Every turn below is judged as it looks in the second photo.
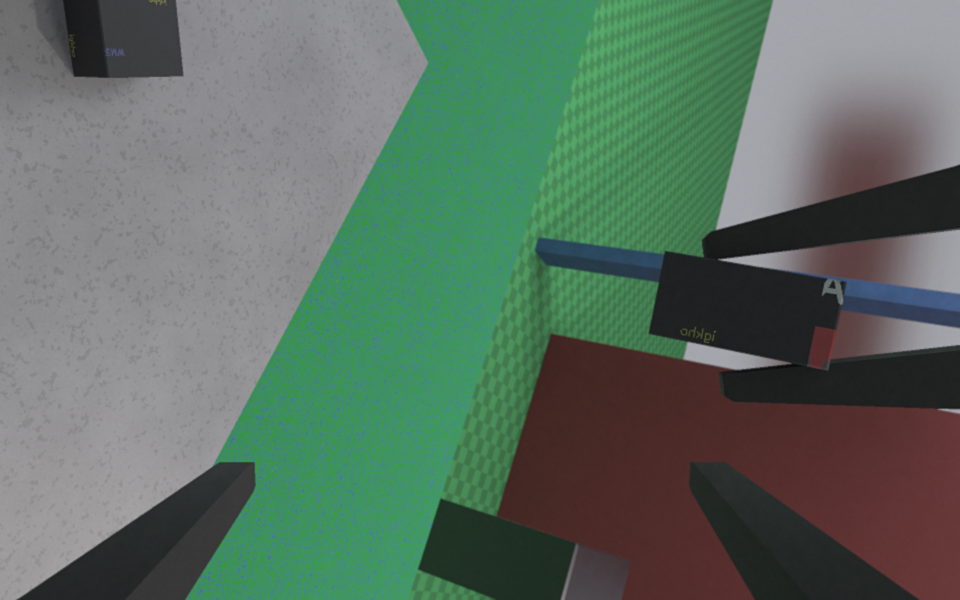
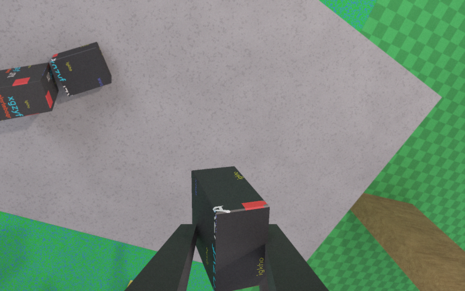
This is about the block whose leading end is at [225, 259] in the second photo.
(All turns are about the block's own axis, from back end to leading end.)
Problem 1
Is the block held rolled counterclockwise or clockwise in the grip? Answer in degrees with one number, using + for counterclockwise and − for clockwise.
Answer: 18

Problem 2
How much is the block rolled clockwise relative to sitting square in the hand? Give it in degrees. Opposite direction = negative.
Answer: -18
